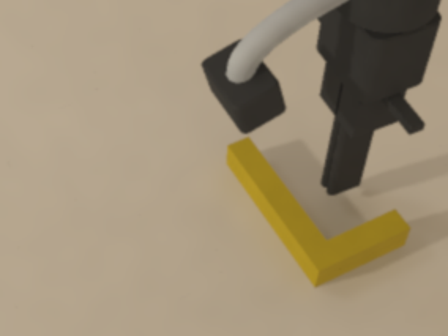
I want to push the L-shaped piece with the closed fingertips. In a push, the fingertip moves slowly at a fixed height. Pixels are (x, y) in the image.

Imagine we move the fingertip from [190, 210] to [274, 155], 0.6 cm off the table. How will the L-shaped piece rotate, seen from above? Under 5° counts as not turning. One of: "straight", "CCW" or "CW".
CW
